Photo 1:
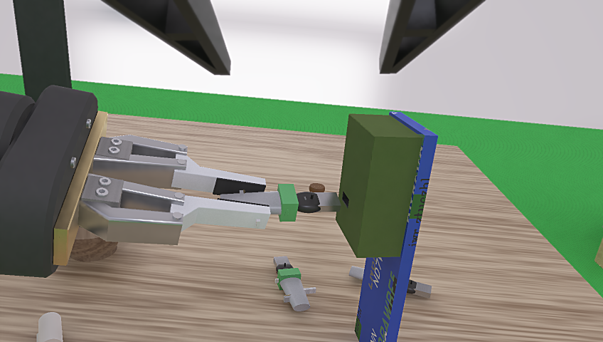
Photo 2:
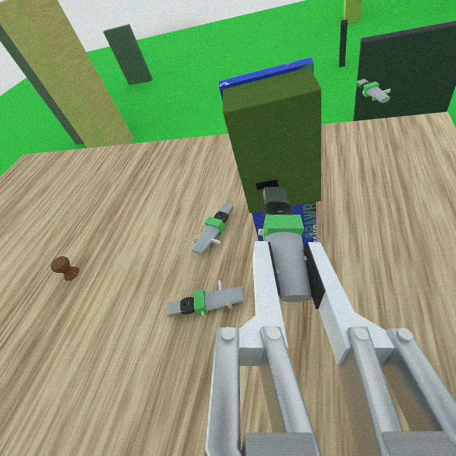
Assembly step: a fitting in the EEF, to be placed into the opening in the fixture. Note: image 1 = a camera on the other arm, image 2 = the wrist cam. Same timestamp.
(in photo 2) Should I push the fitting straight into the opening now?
Not yet. Turn the fitting 16° counterclockwise, as seen from its rear end. Shift the fitting 3.3 mm left. Then slide it straight in.
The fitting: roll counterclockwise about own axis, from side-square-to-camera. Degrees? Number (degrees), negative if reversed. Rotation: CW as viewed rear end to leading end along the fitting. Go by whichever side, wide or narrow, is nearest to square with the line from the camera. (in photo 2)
-18
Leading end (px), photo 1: [338, 201]
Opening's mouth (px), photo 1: [345, 199]
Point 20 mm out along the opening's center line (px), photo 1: [313, 199]
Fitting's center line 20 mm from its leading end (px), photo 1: [306, 202]
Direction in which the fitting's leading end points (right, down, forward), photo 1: [0.97, 0.00, 0.23]
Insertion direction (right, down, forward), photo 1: [0.98, 0.01, 0.21]
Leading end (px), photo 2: [273, 190]
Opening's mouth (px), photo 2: [267, 185]
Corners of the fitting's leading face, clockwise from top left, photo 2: [264, 187], [284, 187], [282, 193], [263, 193]
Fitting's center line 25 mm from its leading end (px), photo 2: [280, 221]
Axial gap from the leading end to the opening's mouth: 5.6 mm
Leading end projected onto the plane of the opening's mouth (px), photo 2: [272, 184]
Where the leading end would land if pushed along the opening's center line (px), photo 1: [346, 201]
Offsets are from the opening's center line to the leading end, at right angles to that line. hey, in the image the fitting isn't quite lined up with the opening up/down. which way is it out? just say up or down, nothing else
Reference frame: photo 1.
down
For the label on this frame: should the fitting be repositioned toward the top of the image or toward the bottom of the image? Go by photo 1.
Top
